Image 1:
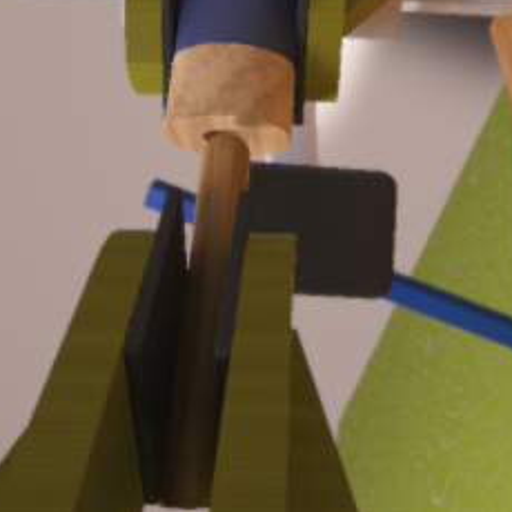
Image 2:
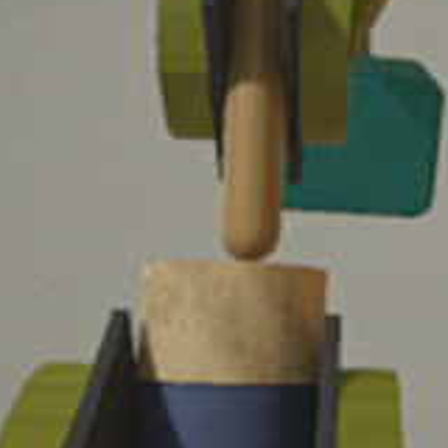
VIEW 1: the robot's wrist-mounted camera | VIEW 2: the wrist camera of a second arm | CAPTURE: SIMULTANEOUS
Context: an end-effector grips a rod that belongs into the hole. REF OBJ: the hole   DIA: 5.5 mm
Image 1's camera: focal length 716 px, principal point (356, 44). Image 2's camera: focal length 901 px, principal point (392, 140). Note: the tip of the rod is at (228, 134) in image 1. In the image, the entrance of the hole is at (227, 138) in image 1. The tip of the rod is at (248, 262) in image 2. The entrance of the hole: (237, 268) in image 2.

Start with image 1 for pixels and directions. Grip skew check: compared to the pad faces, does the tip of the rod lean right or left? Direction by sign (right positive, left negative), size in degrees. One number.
1

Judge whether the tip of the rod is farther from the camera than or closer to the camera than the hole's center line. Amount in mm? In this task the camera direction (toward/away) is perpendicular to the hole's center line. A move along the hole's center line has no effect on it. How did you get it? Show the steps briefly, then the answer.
Tip at (228, 134), hole at (227, 138)
Gap along the axis ≈ 0.8 mm
Pushed straight in, it lands at (229, 127)
Its miss has a component of 11.1 px closer to the camera
Scale that way ≈ 3.06 px/mm
Offset = 11.1 / 3.06 = 3.6 mm
So: 3.6 mm closer

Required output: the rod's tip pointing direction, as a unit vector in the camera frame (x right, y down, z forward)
[0.02, -0.89, 0.45]

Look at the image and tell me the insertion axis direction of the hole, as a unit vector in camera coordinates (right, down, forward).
[0.01, -0.89, 0.45]

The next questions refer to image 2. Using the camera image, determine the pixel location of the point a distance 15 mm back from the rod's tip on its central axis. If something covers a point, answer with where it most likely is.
(257, 85)

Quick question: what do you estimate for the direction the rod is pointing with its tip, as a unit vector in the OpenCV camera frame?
[-0.01, 0.98, -0.22]

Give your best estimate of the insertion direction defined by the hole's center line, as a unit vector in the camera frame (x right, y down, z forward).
[-0.02, 0.97, -0.22]

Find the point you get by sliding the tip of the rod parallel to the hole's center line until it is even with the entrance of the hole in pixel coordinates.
(248, 272)
